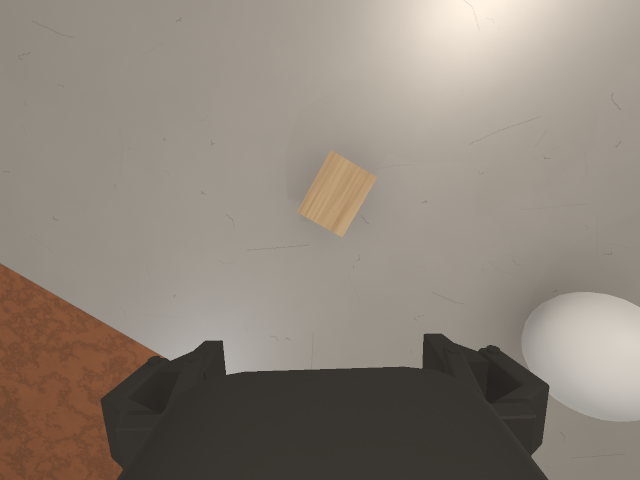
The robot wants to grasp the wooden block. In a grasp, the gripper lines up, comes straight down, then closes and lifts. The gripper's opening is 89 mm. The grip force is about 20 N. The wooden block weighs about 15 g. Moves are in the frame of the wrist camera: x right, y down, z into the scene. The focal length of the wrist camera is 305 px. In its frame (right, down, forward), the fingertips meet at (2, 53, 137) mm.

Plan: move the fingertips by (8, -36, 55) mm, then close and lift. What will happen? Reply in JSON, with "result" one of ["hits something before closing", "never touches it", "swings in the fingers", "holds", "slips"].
{"result": "never touches it"}

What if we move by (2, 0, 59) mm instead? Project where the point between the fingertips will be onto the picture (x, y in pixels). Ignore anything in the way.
(325, 322)

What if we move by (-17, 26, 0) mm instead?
(285, 414)

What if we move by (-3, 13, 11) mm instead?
(318, 375)

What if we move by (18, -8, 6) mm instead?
(362, 334)
